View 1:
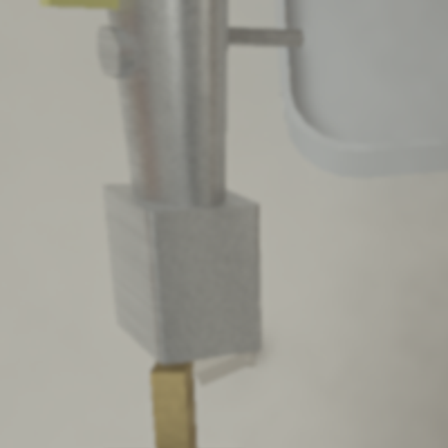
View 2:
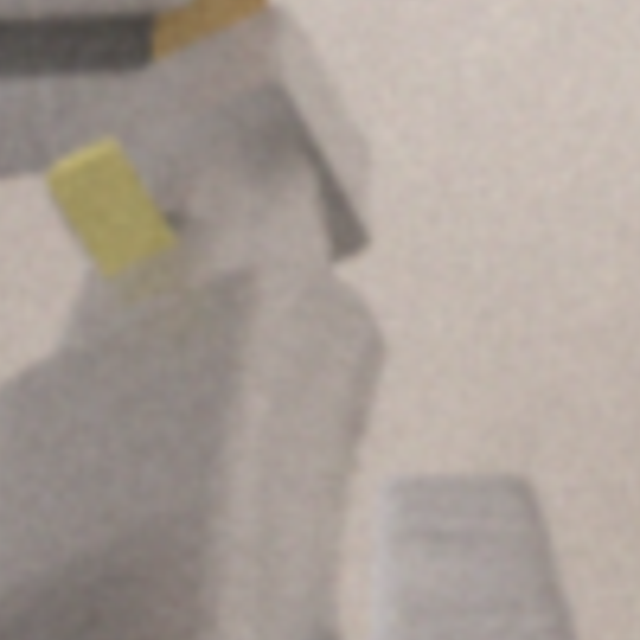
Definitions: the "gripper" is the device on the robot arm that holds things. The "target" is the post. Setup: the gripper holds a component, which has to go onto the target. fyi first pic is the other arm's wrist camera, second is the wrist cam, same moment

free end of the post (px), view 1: (172, 362)
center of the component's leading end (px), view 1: (187, 337)
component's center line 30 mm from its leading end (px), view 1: (167, 20)
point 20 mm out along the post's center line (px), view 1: (160, 166)
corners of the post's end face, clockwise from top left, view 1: (160, 352), (193, 353), (184, 373), (149, 372)
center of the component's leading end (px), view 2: (224, 131)
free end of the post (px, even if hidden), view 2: (215, 89)
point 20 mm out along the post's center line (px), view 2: (215, 205)
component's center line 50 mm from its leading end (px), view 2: (168, 499)
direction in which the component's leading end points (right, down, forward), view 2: [-0.11, -0.52, 0.85]
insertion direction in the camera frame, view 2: [-0.17, -0.52, 0.83]
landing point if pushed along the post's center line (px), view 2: (224, 116)
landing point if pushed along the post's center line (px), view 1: (188, 361)
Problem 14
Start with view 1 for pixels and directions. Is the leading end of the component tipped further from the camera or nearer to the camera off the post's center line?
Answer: further
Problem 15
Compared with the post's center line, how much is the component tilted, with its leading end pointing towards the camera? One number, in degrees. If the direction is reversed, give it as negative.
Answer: -3
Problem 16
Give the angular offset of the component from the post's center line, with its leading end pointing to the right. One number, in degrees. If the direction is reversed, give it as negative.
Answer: 1
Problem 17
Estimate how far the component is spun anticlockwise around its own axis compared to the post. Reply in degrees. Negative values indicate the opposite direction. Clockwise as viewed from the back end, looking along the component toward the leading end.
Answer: 28
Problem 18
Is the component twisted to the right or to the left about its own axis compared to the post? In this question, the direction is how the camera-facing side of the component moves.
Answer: right
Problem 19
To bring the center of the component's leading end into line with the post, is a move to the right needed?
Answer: no
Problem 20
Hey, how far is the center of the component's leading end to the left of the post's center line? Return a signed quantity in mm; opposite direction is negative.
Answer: -2
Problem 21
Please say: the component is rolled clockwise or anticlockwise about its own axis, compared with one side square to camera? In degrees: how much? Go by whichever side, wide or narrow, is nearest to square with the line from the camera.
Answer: anticlockwise, 19 degrees
